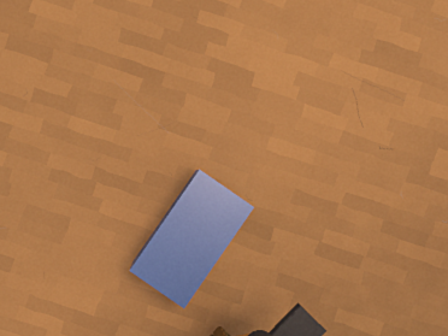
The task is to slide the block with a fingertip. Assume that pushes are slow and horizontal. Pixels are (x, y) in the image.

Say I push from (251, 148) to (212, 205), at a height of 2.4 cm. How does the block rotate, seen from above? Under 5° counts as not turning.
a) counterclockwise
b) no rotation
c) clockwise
b
